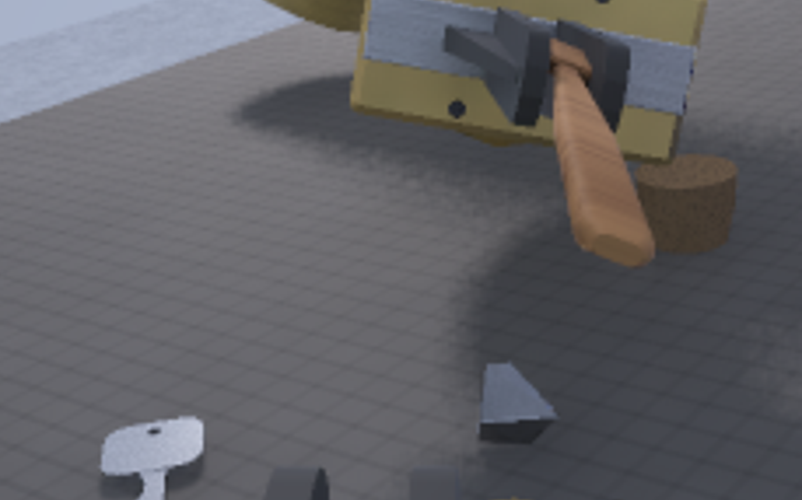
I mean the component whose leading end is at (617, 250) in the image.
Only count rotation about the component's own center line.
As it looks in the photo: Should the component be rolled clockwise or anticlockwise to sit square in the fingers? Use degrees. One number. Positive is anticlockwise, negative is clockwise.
12
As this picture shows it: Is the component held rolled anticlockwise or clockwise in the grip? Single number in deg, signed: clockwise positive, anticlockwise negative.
12
